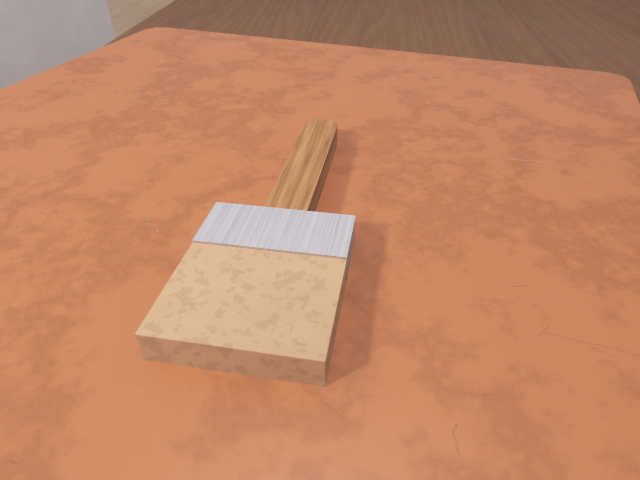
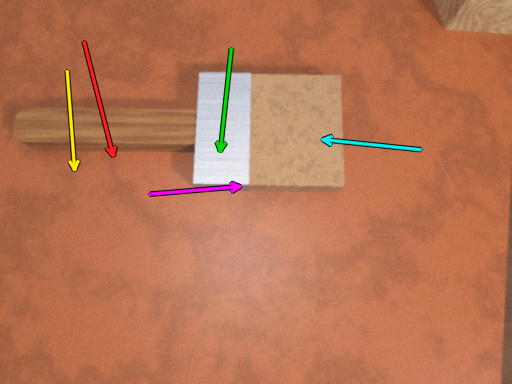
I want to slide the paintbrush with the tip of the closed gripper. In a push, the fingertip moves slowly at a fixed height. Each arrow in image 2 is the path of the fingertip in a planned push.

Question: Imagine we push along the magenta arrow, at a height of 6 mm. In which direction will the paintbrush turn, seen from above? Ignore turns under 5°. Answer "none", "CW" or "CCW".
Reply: CCW
